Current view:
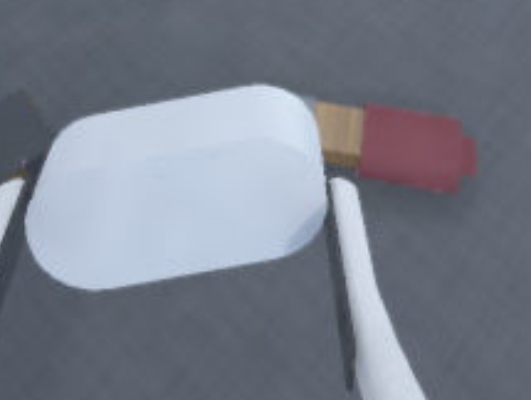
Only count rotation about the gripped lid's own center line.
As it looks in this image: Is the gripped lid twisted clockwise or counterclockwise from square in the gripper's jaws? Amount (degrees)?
12.7 degrees counterclockwise
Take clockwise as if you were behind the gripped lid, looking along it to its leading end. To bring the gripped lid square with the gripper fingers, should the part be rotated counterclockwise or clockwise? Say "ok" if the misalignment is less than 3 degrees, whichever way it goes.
Clockwise
